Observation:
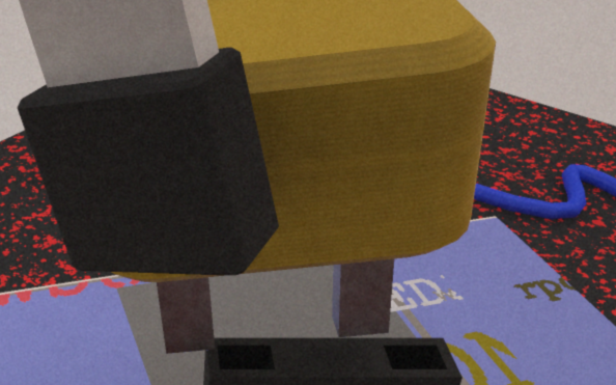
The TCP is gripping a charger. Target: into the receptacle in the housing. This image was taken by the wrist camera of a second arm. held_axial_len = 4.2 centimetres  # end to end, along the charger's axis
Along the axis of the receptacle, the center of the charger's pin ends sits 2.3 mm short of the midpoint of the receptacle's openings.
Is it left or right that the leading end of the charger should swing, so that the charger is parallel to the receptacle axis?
left

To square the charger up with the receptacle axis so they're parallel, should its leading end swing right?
no

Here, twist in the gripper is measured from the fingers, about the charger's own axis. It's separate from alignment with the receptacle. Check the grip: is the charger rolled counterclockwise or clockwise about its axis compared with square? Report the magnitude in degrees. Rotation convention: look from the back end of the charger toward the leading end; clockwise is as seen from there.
counterclockwise, 29 degrees

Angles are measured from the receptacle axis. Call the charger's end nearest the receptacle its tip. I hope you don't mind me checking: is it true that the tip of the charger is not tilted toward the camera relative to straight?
Yes

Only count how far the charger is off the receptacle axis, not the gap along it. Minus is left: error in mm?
-7 mm

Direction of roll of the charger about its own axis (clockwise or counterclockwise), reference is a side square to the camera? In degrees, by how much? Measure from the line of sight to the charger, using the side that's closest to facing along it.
counterclockwise, 7 degrees
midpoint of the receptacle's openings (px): (330, 357)
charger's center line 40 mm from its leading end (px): (265, 41)
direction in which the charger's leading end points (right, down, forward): [0.11, 0.82, 0.57]
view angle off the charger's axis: 47 degrees
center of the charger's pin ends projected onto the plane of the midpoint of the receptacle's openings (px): (272, 349)
